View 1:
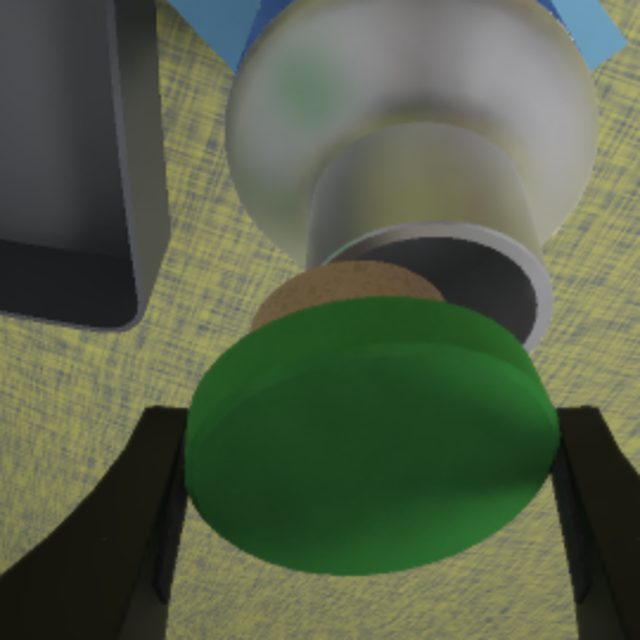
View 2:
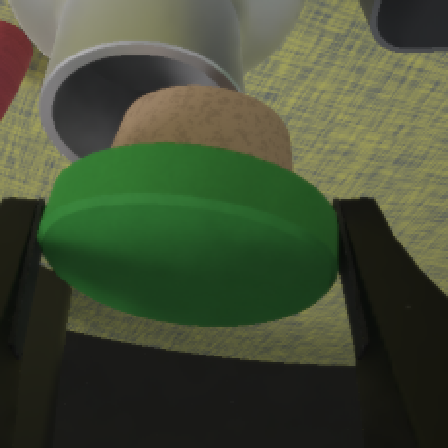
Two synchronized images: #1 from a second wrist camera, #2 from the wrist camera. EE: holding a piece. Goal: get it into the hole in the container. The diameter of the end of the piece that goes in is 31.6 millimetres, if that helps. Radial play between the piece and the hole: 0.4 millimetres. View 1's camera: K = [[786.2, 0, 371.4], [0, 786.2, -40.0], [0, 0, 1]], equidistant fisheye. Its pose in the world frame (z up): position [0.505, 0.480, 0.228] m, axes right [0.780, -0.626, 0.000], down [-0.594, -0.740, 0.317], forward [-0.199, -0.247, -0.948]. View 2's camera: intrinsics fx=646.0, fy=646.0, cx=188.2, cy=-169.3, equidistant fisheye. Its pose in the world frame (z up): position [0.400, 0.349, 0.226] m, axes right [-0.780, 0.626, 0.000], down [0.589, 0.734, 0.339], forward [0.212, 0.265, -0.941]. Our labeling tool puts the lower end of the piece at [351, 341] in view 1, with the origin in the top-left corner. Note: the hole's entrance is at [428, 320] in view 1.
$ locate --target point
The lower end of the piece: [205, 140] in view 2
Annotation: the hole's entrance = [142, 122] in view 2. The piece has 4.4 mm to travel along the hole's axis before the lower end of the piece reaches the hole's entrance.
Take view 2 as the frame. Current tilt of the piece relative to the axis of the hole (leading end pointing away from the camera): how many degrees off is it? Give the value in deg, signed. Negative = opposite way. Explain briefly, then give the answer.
If it were straight, the piece would be seen about 47° from end-on
It's seen about 53° from end-on
Its tail end leans 53 - 47 = 6° away from the camera, so its leading end points towards the camera
Final answer: -6

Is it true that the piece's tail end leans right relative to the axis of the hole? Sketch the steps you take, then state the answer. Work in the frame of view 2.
Leading end at [205, 140]
20 mm back along its center line: [190, 238]
If it were straight, that would be at [207, 233]
The difference has a component of 17.0 px left
At about 6.68 px/mm, that's 17.0 / 6.68 = 2.5 mm
Its tail end leans asin(2.5 / 20) = 7° that way, so its leading end points right
Final answer: no
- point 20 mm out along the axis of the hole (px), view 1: [436, 425]
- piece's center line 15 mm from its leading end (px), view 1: [365, 415]
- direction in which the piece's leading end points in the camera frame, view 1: [-0.13, -0.23, 0.97]
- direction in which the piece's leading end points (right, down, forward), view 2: [0.13, -0.42, 0.90]
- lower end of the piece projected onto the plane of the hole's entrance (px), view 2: [204, 123]
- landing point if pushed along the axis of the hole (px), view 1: [352, 320]

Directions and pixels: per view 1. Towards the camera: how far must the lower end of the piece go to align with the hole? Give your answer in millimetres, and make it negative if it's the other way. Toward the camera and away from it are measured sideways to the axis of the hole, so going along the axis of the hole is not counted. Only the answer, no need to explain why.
-0.4
